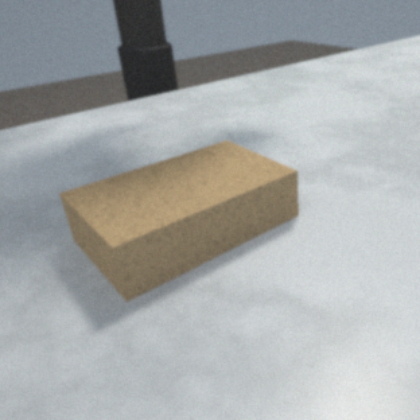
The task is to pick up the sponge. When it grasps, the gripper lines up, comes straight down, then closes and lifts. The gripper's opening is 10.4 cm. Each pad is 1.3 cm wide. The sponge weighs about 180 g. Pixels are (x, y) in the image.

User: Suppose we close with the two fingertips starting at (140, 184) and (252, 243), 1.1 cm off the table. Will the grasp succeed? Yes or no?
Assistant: Yes
